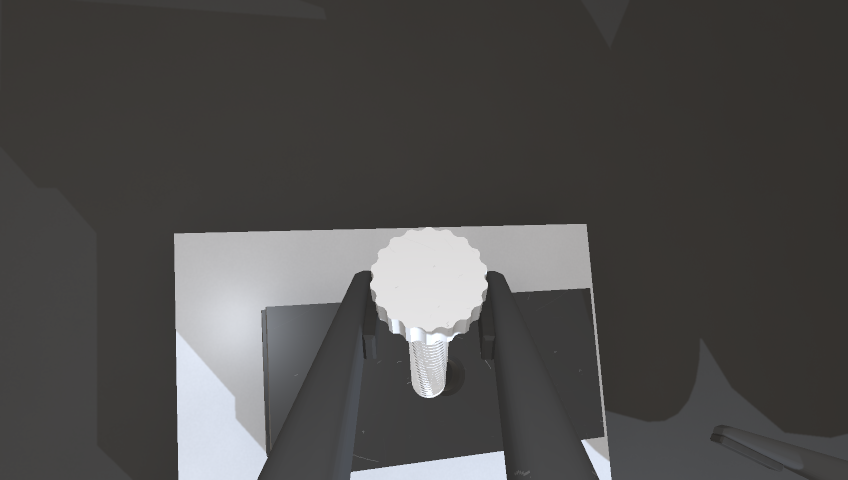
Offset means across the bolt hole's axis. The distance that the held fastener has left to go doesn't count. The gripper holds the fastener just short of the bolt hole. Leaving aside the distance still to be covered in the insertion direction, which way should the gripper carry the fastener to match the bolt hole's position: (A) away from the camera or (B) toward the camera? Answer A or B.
A
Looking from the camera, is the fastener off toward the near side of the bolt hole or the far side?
Near side
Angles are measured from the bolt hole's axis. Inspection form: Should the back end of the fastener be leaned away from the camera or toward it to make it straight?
The back end should be leaned 23° away from the camera.
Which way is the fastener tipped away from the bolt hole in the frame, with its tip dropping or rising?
dropping
